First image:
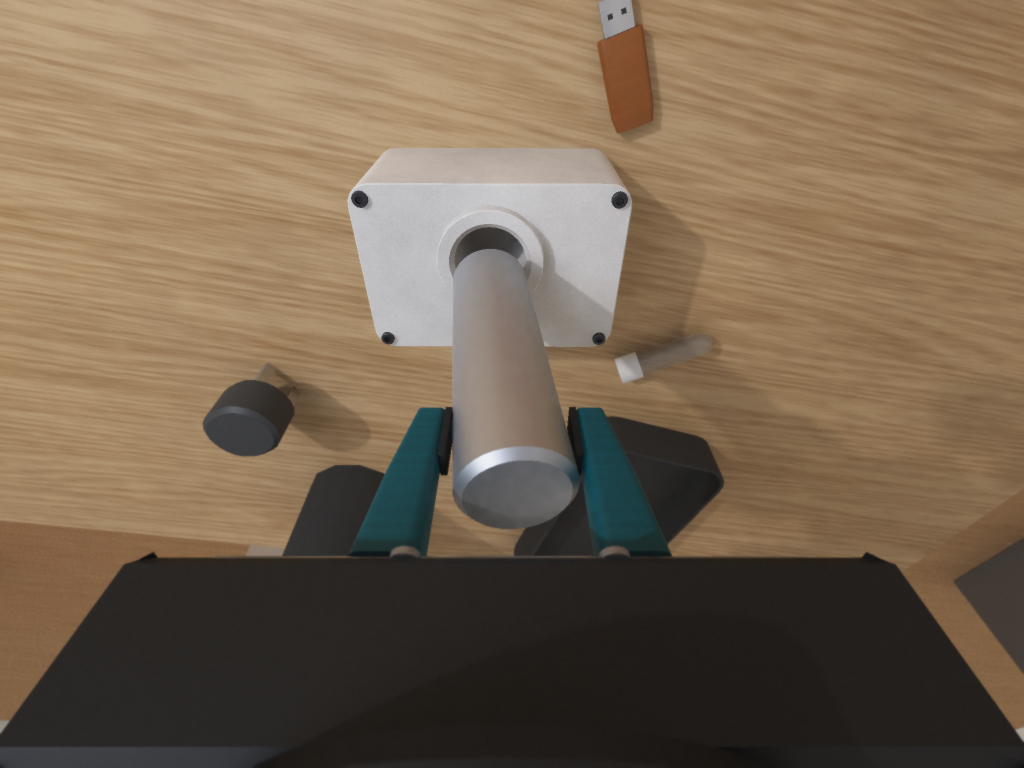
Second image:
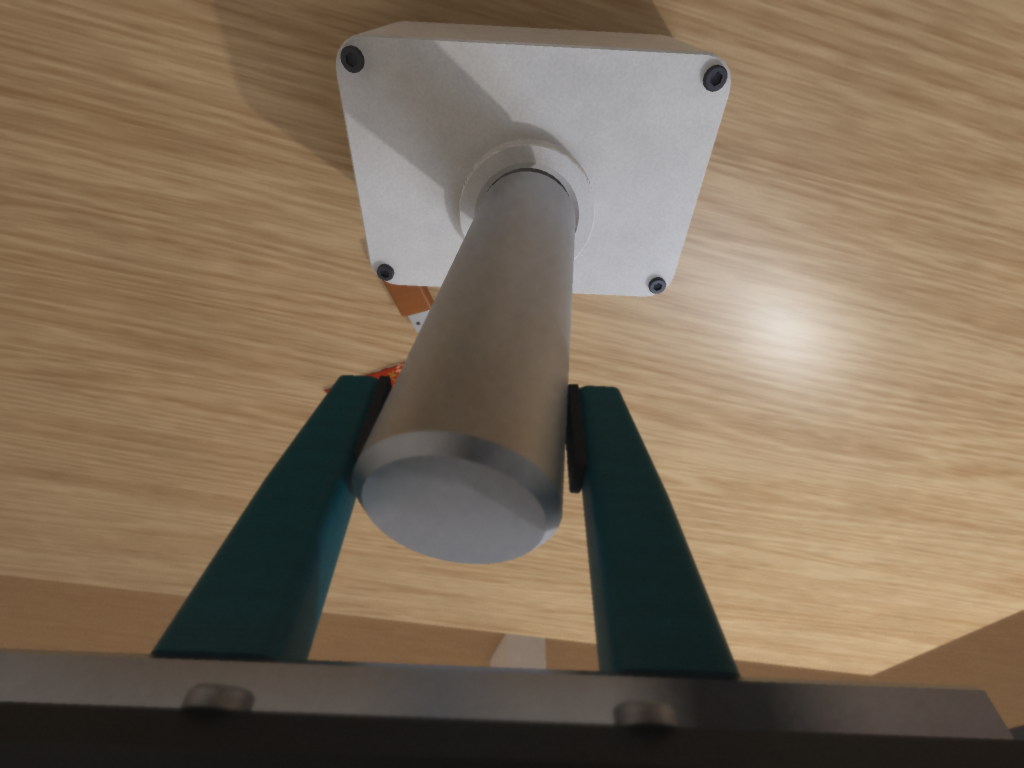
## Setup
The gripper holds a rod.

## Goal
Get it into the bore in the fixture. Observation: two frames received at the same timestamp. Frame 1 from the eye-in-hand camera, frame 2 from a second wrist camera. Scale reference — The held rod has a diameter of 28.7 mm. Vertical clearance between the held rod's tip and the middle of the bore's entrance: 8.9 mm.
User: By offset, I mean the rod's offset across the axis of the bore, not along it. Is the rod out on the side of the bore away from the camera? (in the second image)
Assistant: No
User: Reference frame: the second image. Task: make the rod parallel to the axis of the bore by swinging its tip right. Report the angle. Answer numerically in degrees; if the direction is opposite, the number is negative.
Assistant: -6
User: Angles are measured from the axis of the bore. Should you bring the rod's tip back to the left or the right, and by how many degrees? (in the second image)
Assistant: The left, 6°
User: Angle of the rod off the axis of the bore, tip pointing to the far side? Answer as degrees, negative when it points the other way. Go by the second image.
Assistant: 0
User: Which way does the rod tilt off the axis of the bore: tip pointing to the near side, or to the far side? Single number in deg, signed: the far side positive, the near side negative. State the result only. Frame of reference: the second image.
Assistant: 0
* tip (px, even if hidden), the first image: (489, 281)
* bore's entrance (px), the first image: (490, 264)
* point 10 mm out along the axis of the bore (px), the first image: (489, 276)
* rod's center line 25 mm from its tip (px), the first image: (493, 315)
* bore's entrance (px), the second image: (526, 218)
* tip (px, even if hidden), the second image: (527, 220)
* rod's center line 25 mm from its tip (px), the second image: (518, 257)
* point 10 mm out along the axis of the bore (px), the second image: (526, 231)
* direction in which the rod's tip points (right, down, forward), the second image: [0.12, -0.65, 0.75]
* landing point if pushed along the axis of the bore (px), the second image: (527, 208)
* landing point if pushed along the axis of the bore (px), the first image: (490, 271)
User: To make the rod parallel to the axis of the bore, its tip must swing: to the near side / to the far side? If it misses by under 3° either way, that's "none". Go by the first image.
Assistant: none
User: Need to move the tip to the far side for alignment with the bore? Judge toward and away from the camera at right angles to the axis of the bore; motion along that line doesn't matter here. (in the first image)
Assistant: no
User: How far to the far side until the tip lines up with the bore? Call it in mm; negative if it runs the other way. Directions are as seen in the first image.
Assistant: -3.0
